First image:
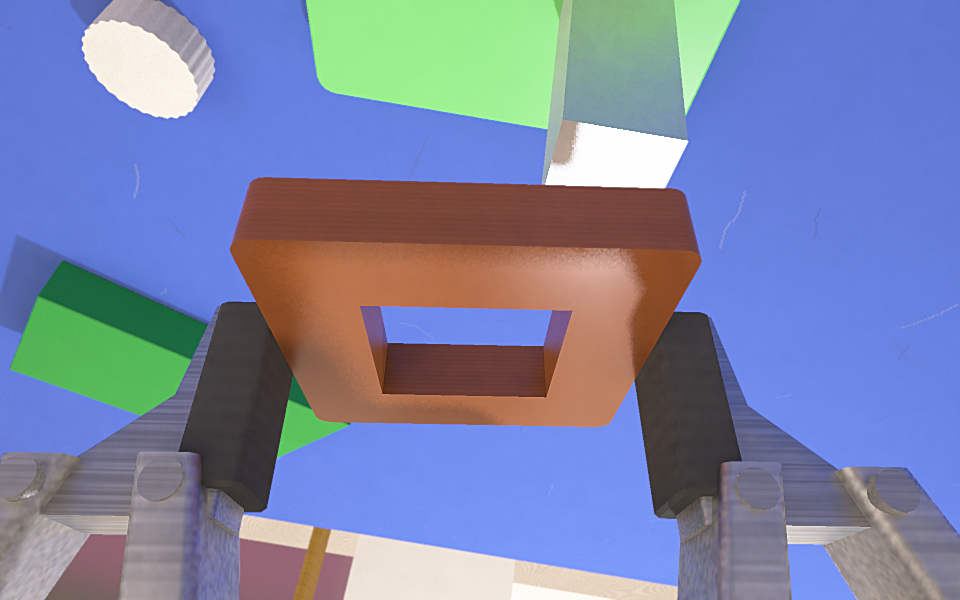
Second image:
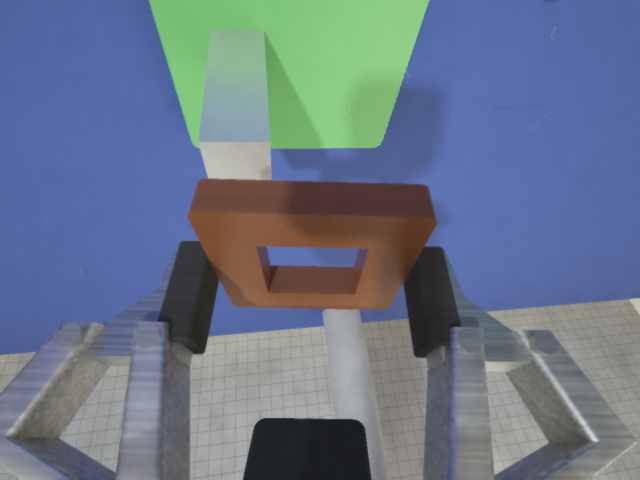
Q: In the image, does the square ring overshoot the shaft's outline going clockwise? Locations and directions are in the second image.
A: No.
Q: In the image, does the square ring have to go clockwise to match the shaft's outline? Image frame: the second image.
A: Yes.
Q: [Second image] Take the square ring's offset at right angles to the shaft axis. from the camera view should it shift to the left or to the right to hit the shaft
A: to the left
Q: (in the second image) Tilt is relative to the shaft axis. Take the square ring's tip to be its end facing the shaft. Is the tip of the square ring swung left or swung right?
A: It's swung right.
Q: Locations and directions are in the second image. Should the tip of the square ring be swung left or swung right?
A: It should be swung left.
